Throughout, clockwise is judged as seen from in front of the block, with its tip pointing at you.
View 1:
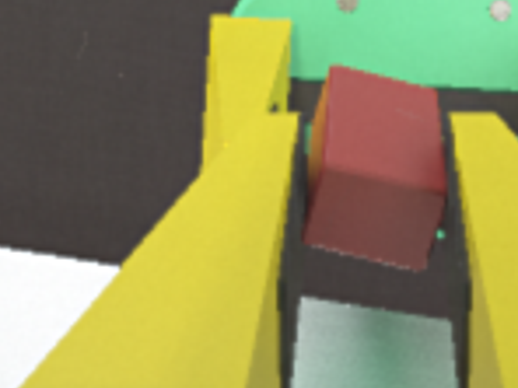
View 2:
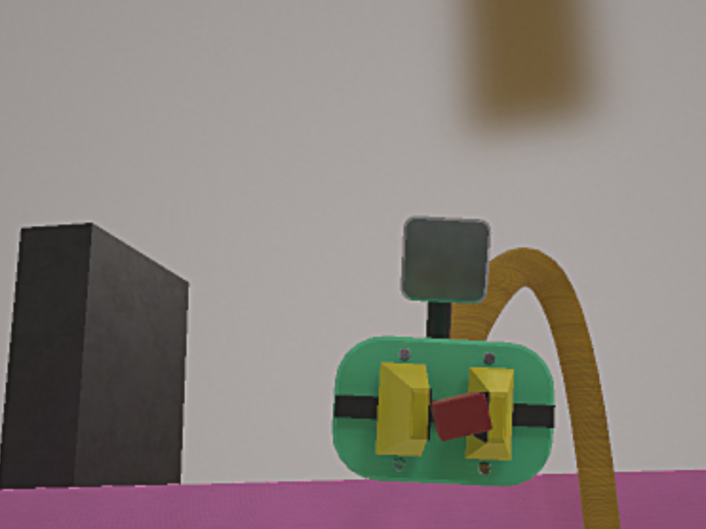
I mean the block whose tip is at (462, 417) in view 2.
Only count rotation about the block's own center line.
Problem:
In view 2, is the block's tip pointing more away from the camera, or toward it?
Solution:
toward
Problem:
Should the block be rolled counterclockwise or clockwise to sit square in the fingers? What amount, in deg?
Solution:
clockwise, 16 degrees
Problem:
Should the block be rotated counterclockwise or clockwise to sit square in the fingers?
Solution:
clockwise
